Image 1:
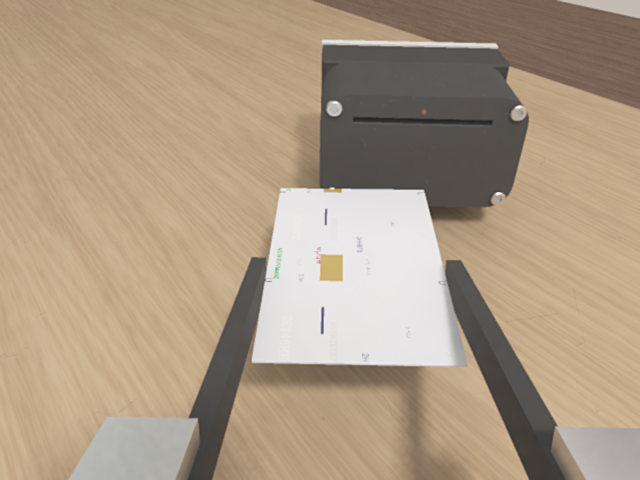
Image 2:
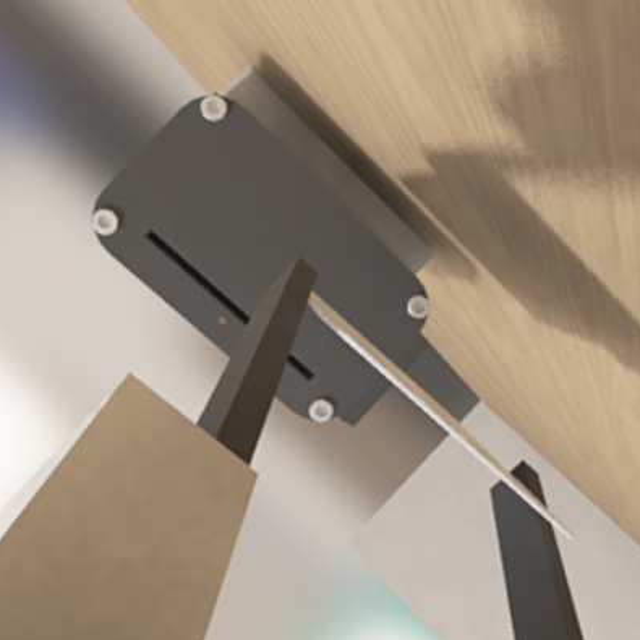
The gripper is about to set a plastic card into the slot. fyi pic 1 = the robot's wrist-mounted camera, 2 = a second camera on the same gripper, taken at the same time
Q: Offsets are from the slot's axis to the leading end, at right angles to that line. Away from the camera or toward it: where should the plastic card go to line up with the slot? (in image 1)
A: Toward it

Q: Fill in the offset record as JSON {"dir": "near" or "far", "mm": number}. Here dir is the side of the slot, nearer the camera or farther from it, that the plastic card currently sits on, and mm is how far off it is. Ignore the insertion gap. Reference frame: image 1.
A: {"dir": "far", "mm": 10.4}

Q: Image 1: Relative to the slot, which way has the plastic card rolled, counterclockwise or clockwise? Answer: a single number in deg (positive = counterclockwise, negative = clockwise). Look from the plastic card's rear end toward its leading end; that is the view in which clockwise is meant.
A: 1
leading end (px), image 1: x=352, y=190
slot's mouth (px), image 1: x=422, y=121
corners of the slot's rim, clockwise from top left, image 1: x=354, y=117, x=491, y=121, x=490, y=125, x=353, y=122
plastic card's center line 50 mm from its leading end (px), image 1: x=355, y=273
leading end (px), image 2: x=370, y=345
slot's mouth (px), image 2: x=233, y=308
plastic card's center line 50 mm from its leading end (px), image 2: x=409, y=386
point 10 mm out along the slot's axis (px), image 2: x=233, y=312
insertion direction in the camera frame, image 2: [-0.25, -0.20, 0.95]
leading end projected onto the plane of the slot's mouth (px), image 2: x=356, y=331
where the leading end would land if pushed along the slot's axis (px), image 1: x=350, y=159

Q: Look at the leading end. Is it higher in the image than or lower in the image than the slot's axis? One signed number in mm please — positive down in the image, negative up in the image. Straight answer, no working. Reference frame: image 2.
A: 7.2

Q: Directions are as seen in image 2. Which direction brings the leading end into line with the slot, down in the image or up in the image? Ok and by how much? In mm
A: up, 7.2 mm

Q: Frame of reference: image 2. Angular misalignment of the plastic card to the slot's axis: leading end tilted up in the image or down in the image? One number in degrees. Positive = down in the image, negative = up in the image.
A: 0
